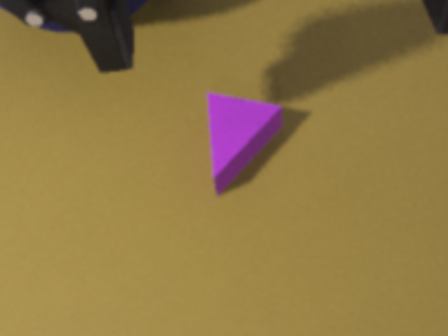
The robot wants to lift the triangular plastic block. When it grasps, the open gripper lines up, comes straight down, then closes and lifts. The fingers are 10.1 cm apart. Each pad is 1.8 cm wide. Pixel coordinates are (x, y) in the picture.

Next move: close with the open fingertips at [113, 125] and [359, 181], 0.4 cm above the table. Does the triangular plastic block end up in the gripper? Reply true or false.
true
